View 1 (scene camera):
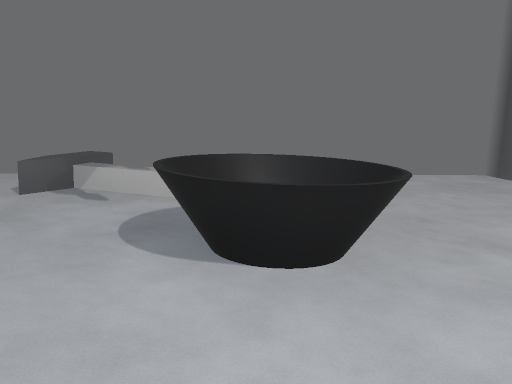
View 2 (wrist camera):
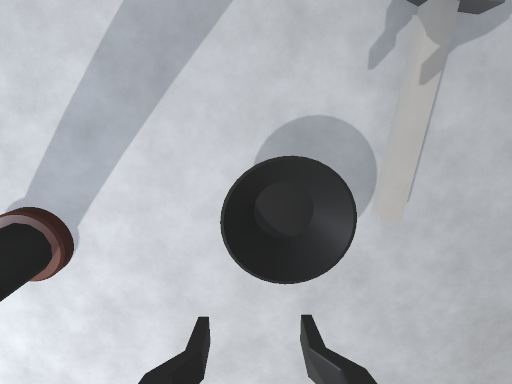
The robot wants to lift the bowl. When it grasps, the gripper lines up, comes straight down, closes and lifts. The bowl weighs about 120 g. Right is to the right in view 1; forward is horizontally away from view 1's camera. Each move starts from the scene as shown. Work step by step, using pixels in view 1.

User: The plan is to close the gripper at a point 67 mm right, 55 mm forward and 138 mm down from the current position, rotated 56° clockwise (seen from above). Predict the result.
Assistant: Open fingertips: (345, 153) and (408, 153)
Their height above the table: 55 mm
Way in: clear.
Between the pads: nothing. They close 7 mm short of it.
Answer: The fingers miss it, and close on air.

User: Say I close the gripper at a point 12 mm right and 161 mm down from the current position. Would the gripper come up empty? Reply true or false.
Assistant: Open fingertips: (289, 216) and (298, 198)
Their height above the table: 31 mm
Way in: a finger hits the bowl at (307, 190).
Answer: true
